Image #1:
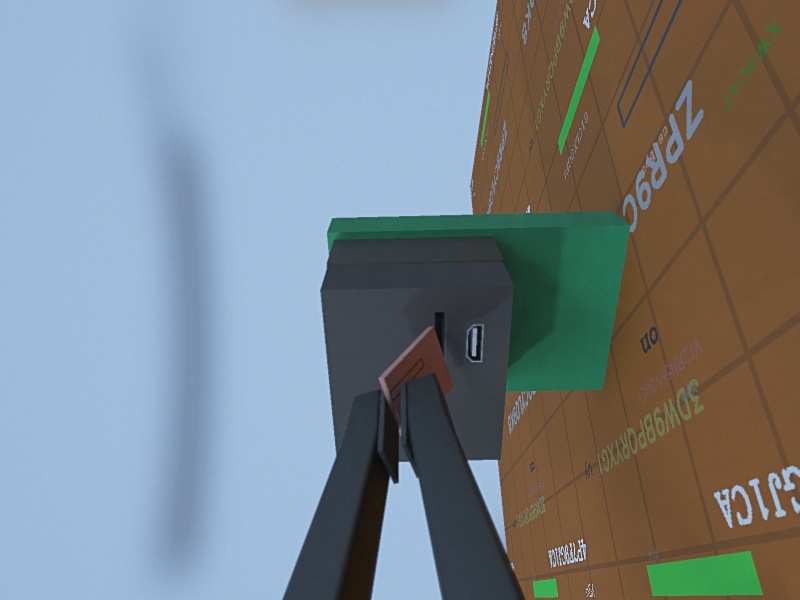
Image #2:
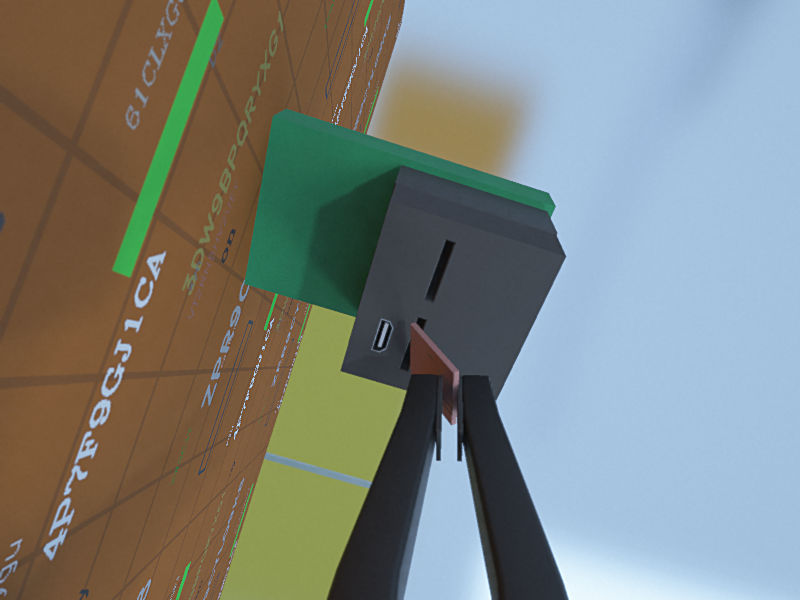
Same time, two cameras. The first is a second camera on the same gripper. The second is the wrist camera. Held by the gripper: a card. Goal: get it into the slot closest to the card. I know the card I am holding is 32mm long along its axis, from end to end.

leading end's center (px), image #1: (441, 356)
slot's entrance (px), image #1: (440, 344)
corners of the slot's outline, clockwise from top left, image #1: (435, 312), (445, 312), (444, 374), (435, 374)
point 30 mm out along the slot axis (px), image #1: (447, 394)
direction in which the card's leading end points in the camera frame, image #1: [0.51, -0.46, 0.73]
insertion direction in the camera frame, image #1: [0.00, -0.44, 0.90]
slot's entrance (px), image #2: (412, 345)
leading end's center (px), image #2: (412, 348)
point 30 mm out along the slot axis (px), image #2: (406, 391)
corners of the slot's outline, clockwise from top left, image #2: (418, 317), (426, 320), (407, 371), (399, 368)
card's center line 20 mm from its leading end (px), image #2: (438, 378)
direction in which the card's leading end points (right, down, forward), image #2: [-0.44, -0.49, 0.76]
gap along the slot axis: 5.2 mm
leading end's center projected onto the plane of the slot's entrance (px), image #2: (413, 341)
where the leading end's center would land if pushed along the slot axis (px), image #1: (440, 348)

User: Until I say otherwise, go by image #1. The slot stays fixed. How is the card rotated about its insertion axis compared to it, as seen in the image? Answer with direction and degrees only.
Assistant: counterclockwise 18 degrees

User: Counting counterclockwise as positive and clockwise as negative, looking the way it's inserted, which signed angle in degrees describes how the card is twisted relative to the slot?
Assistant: 18°

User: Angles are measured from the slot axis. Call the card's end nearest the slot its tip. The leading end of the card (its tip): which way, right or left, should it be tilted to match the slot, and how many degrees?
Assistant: Left, 31°

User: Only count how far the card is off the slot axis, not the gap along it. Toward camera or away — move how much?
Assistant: 1.9 mm toward the camera.

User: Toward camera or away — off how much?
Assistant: 1.9 mm away from the camera.

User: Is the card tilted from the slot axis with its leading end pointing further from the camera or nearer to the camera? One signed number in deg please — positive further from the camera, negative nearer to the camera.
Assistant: -1

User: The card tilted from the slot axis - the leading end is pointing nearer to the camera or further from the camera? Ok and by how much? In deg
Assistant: 1 degree nearer

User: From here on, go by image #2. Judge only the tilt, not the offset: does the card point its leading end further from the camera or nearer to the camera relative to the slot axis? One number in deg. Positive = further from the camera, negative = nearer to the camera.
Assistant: -2

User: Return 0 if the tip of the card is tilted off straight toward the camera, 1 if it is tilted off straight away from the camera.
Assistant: 0
